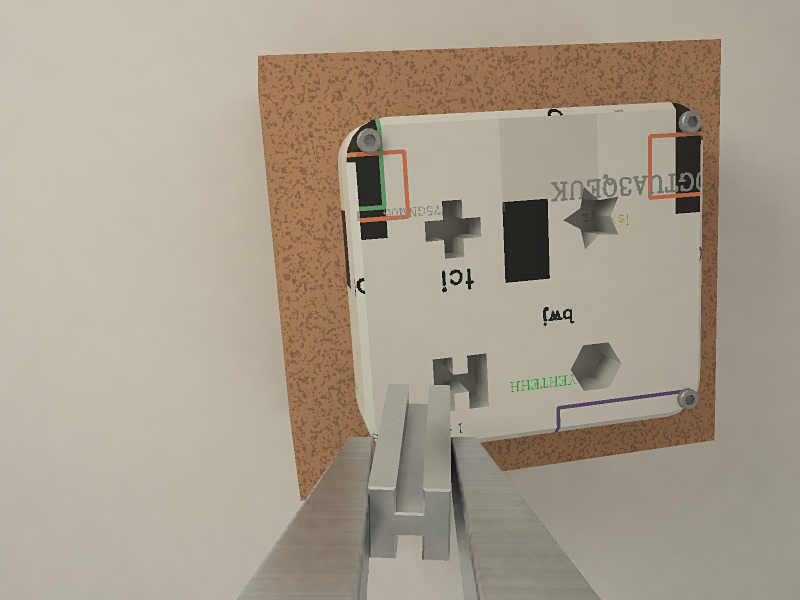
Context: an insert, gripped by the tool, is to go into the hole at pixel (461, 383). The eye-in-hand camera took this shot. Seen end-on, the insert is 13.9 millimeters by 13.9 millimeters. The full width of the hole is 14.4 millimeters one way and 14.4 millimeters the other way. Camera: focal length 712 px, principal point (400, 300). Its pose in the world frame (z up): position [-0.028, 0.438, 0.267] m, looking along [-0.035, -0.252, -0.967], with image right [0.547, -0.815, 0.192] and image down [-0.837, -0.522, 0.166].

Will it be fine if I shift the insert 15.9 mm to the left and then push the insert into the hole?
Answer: Not yet. That move goes the wrong way. Swing the insert's back end 15° to the right and 7° toward the top of the picture, pivoting on its tip. Roll it 3° anticlockwise, as seen from its back end. Shift the insert 15.9 mm to the right. Then guide it straight in.
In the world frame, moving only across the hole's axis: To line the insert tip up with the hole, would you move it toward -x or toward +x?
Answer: +x
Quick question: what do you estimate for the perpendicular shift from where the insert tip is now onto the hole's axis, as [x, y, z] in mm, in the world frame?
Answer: [8.7, -13.3, 0.0]
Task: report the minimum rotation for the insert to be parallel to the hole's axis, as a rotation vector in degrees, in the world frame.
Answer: [8, 14, 0]
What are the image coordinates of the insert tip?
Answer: (418, 412)
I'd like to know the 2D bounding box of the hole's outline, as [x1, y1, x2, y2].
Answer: [432, 353, 488, 412]
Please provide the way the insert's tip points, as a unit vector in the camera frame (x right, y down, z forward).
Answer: [0.06, -0.28, 0.96]
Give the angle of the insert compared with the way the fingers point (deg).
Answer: 4
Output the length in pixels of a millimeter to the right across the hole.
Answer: 3.7
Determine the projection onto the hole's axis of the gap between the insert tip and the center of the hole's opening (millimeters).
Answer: 20.9
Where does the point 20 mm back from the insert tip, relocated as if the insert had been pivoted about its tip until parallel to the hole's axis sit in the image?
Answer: (440, 444)
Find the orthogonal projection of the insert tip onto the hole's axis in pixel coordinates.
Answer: (485, 408)
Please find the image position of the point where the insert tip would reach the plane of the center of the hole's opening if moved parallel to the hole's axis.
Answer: (401, 386)
